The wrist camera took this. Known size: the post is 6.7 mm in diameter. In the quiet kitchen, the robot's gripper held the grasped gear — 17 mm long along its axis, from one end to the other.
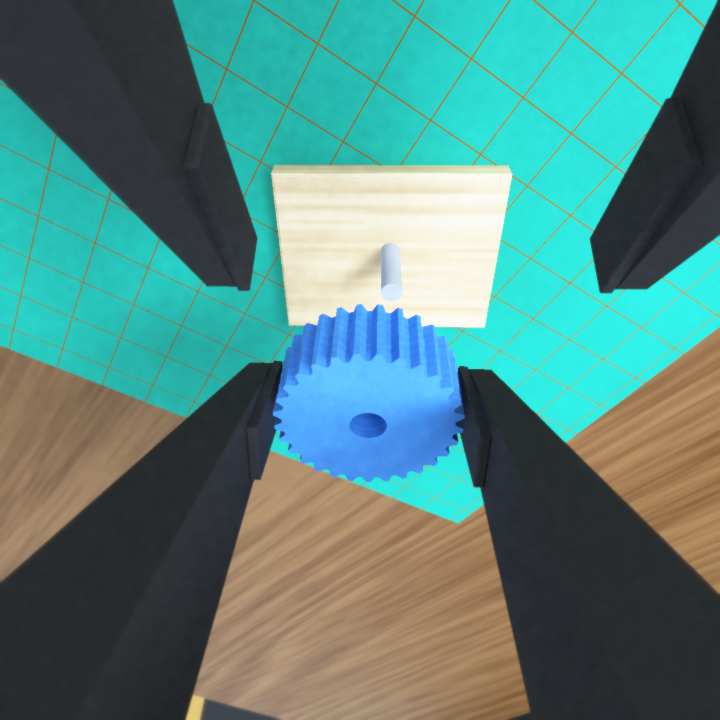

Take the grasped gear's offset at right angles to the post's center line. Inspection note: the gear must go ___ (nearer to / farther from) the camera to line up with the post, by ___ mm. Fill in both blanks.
Farther from, 4.1 mm

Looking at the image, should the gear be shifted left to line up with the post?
No

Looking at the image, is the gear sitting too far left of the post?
Yes
